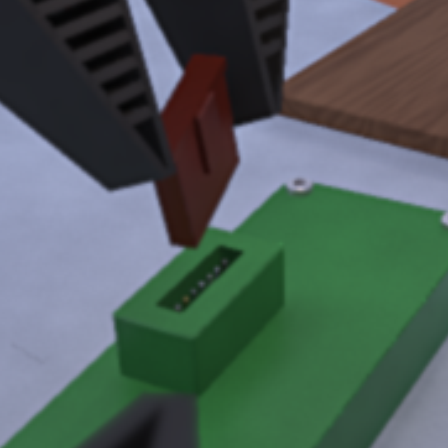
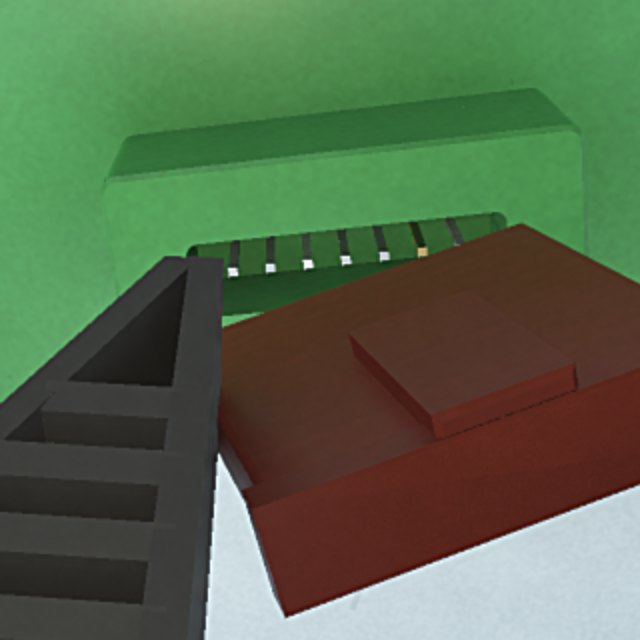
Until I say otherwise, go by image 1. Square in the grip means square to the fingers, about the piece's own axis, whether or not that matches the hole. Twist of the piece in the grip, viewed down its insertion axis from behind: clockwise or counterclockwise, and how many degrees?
Counterclockwise 19°

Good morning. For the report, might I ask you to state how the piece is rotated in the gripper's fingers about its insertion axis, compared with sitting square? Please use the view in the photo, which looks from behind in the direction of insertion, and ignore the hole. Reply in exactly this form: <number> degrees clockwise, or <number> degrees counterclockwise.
19 degrees counterclockwise

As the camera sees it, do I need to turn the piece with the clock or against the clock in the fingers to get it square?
with

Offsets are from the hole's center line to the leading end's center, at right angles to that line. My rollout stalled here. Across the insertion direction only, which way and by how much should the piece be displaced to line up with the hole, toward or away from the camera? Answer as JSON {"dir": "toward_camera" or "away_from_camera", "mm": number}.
{"dir": "away_from_camera", "mm": 2}

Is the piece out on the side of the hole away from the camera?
No

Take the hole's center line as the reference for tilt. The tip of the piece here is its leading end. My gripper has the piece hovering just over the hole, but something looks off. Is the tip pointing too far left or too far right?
Too far right.

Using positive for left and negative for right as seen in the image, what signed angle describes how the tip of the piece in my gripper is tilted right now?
-7°

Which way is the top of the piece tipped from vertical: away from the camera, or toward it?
toward

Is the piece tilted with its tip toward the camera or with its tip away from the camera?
It's tilted 14° with its tip away from the camera.

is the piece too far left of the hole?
no

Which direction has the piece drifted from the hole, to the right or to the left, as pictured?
It has drifted to the right.

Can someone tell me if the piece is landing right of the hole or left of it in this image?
It's landing right of it.

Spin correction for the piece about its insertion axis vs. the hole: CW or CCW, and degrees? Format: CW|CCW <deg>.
CW 8

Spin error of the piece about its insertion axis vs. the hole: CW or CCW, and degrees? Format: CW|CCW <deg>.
CCW 8

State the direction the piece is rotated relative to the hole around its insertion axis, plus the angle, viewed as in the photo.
counterclockwise, 8°
